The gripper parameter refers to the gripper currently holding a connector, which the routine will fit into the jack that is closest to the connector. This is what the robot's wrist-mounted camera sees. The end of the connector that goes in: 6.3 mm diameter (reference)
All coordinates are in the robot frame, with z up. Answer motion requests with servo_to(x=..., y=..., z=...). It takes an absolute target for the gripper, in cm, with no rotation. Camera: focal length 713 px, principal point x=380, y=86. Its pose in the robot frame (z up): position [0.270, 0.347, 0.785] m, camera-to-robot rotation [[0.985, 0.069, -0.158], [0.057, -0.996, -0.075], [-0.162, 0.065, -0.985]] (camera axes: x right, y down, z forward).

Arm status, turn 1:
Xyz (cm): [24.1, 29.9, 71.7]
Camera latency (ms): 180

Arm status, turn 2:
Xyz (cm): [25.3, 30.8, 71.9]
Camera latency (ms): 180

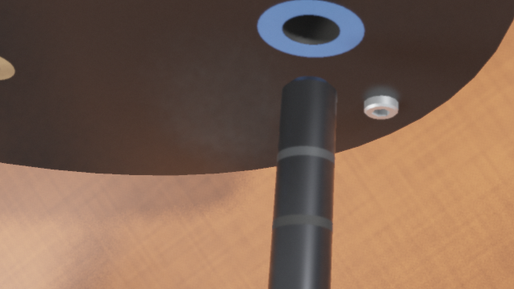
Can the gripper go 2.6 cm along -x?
servo_to(x=22.7, y=30.8, z=71.9)
